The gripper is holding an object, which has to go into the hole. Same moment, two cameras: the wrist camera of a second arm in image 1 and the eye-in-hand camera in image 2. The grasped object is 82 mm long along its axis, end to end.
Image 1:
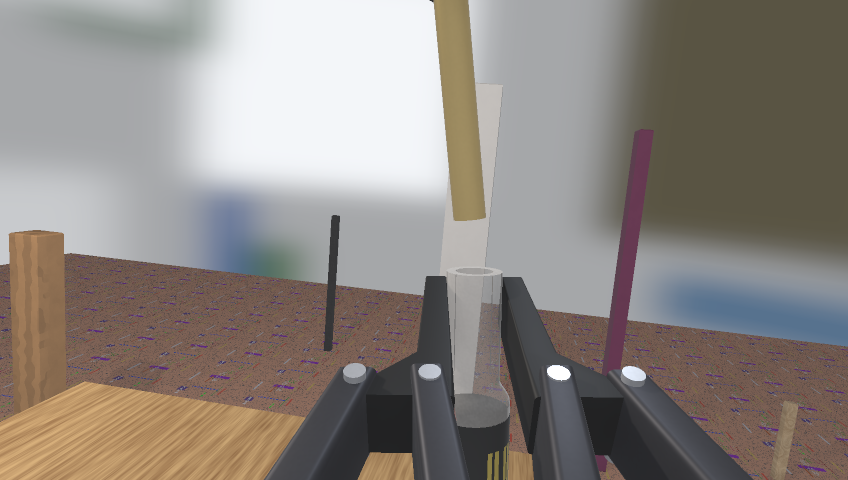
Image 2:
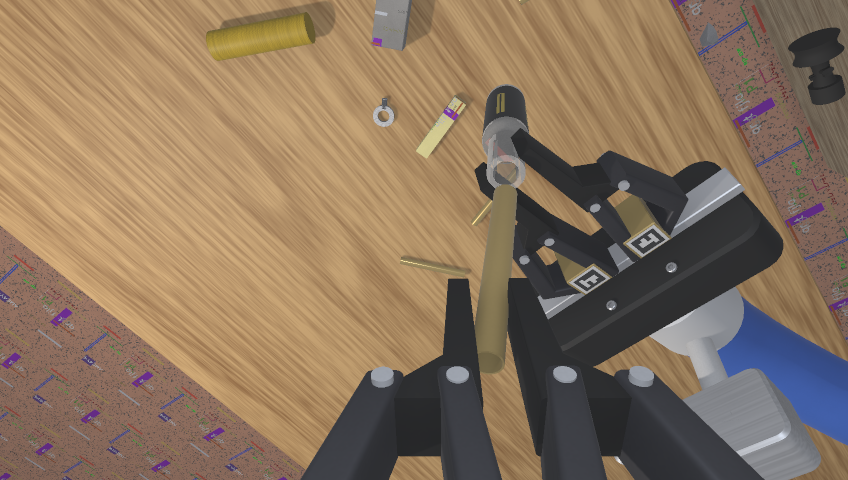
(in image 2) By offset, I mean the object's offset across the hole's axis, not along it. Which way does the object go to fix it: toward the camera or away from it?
Toward the camera, 2 mm.

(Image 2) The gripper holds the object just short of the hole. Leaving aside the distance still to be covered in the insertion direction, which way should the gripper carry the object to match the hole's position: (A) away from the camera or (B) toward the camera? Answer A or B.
B

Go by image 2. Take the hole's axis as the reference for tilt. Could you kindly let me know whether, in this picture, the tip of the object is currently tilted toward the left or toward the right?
The tip is tilted toward the right.

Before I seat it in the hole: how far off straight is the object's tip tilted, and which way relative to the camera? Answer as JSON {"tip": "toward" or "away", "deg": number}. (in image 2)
{"tip": "toward", "deg": 6}

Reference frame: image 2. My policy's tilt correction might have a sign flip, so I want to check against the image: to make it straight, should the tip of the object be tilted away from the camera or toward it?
The tip should be tilted away from the camera.

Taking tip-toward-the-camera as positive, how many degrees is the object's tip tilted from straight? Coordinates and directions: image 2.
6 degrees
